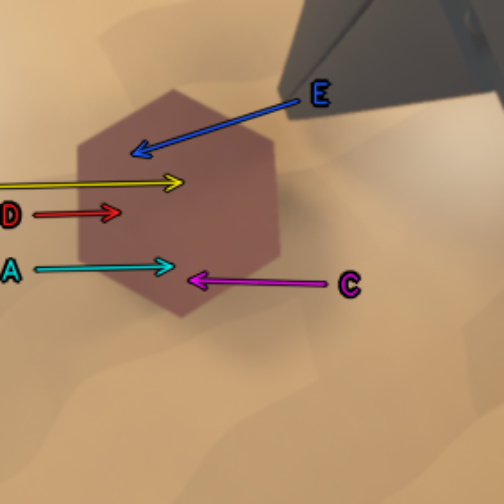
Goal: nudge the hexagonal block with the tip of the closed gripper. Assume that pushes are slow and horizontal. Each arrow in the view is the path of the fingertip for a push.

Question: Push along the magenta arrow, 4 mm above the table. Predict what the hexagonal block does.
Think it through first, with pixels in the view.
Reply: The push goes from [325, 284] to [191, 280].
In the view, it goes mostly left.
The center of mass is at [172, 207]. Projected to the push's height, it's at [169, 211].
The push's line passes below the center of mass.
Pushing left, below the center of mass, turns it clockwise.
Answer: It slides, and turns clockwise by about 25° (seen from above).
